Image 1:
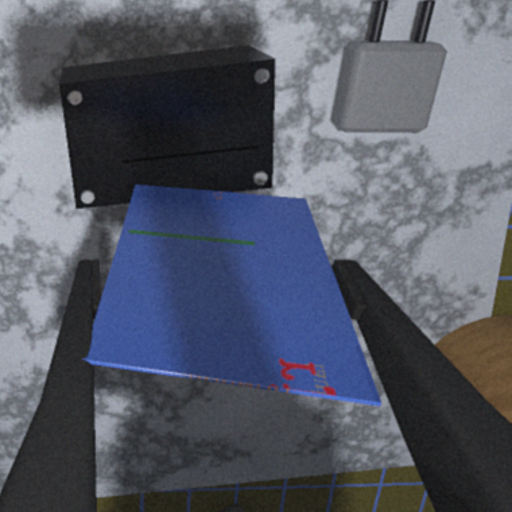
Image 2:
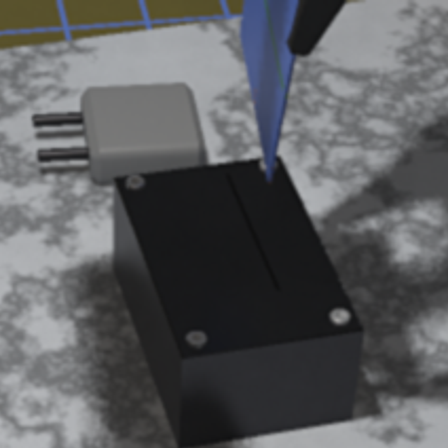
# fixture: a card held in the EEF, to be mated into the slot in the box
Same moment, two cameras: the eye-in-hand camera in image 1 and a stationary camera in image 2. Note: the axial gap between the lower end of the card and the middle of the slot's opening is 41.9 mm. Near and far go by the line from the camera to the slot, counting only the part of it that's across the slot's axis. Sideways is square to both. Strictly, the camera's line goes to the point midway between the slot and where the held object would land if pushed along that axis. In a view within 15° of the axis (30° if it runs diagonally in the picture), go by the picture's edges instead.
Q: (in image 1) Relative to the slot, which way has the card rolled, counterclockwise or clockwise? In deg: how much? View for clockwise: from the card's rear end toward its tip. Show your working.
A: Across its tip, its midline runs from [139, 185] to [300, 199]
Matched to the slot, that would run from [139, 194] to [301, 190]
So it's rolled about 7° clockwise
Answer: Clockwise, 7°
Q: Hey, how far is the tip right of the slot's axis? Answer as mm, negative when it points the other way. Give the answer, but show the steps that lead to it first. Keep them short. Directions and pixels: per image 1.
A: Tip at [218, 192], slot at [189, 154]
Gap along the axis ≈ 41.9 mm
Pushed straight in, it lands at [193, 150]
Its miss has a component of 5.2 px right
Scale that way ≈ 2.57 px/mm
Offset = 5.2 / 2.57 = 2.0 mm
Answer: +2.0
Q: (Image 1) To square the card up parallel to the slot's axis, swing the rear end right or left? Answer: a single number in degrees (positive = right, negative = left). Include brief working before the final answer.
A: Tip at [218, 192]
50 mm back along its center line: [220, 276]
If it were straight, that would be at [265, 273]
The difference has a component of 40.2 px left
At about 4.18 px/mm, that's 40.2 / 4.18 = 9.6 mm
Its rear end leans asin(9.6 / 50) = 11° that way, so its tip points right
Answer: +11
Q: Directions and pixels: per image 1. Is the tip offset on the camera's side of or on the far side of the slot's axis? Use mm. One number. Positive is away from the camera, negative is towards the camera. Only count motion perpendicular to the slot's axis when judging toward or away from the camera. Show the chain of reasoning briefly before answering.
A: Image 1: tip at [218, 192], slot at [189, 154]
Image 2: tip at [254, 106], slot at [252, 230]
Let g be the gap along the axis, d the offset away from image 1's camera, and s the offset to the right in image 1
s ≈ 2.0 mm
In image 1 it looks 15.2 mm out along the axis: 0.38 g + 0.93 d - 0.01 s = 15.2
In image 2 it looks 33.3 mm out along the axis: 0.78 g + 0.43 d + 0.45 s = 33.3
Solving: g = 42.0 mm, d = -0.8 mm
Answer: -0.8
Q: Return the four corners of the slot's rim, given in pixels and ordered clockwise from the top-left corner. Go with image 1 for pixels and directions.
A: [124, 160], [255, 145], [255, 148], [124, 163]
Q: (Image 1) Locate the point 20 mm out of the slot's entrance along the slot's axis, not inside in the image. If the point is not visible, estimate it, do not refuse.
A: [199, 172]
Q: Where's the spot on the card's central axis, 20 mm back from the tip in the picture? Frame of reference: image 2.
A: [264, 52]
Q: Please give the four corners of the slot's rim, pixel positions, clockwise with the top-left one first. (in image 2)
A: [226, 176], [229, 175], [279, 287], [275, 288]
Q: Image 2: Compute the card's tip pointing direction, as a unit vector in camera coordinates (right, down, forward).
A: [-0.10, 0.46, 0.88]
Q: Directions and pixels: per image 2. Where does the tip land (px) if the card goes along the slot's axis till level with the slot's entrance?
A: [246, 227]
